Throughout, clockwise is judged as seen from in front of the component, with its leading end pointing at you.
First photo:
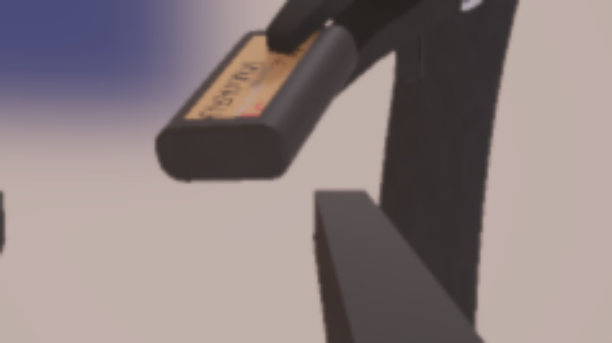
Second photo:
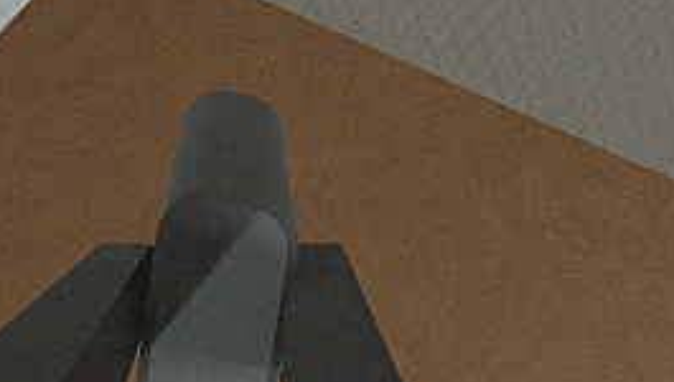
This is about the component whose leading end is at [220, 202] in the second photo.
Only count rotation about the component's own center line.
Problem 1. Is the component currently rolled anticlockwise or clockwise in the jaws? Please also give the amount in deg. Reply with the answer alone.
9° anticlockwise
